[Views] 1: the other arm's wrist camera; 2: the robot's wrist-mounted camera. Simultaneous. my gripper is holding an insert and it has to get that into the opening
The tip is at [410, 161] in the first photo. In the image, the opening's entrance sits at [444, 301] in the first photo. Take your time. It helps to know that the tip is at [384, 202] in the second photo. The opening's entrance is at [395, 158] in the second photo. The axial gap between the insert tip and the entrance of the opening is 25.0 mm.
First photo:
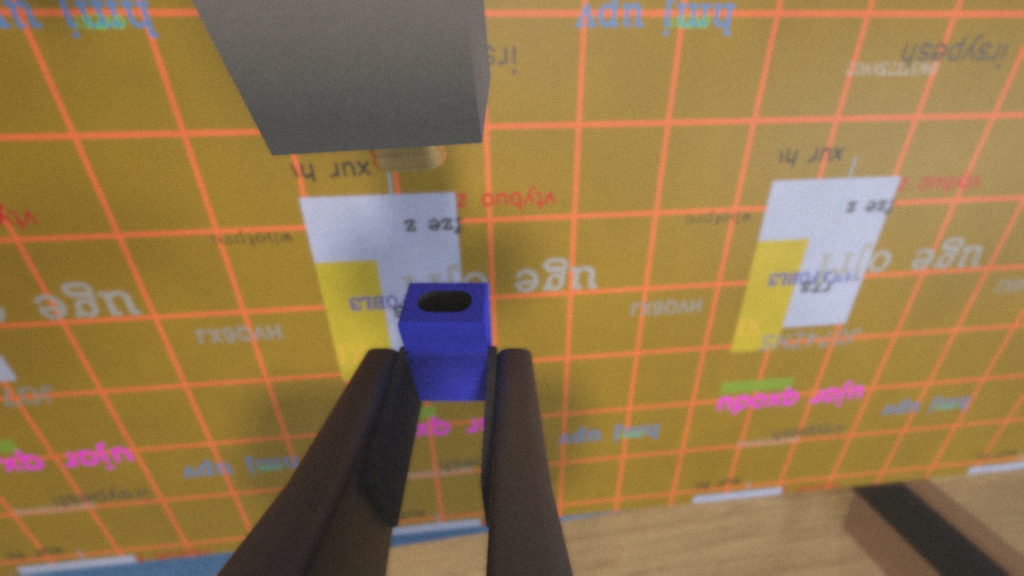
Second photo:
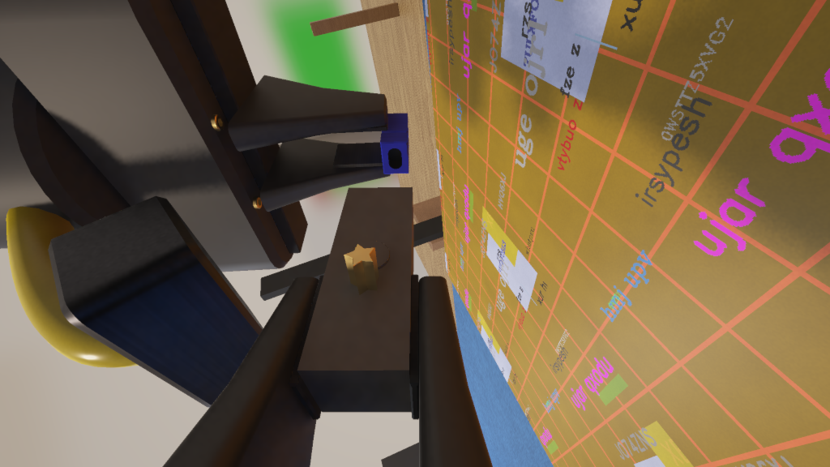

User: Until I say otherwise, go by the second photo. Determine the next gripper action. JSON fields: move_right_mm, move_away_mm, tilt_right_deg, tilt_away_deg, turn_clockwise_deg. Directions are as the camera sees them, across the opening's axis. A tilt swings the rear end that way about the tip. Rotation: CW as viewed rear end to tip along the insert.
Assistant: {"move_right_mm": 2.5, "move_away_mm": 0.3, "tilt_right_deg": 2, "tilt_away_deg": 3, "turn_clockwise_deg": 0}

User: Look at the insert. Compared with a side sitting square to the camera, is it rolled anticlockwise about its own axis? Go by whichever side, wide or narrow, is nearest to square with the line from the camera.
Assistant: yes
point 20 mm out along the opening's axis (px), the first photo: [426, 190]
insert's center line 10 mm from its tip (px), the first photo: [385, 64]
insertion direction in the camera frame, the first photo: [0.00, 0.73, 0.69]
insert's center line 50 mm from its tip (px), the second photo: [365, 356]
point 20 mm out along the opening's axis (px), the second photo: [393, 193]
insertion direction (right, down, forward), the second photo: [-0.01, -0.72, 0.69]
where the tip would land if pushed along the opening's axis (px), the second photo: [388, 157]
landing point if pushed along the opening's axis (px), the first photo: [439, 312]

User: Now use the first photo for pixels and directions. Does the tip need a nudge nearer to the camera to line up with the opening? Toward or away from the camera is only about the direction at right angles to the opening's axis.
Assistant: no

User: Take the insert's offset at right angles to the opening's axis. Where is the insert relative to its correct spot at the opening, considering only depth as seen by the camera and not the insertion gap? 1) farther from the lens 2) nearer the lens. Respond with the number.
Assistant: 2
